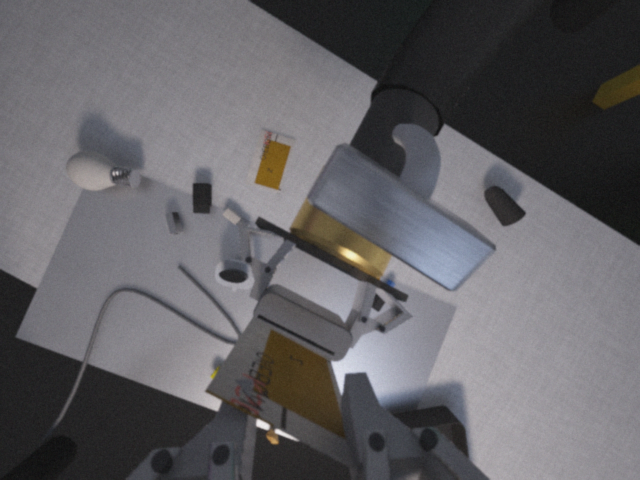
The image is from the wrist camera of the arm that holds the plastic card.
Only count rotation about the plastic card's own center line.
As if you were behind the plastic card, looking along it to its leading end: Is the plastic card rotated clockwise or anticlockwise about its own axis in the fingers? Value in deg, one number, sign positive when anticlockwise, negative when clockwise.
-31

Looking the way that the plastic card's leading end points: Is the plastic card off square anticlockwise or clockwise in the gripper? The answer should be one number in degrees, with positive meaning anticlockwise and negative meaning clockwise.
-31

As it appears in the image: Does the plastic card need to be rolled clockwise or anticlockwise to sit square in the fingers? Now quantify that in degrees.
31° anticlockwise

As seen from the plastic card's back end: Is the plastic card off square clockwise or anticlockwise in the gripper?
Clockwise
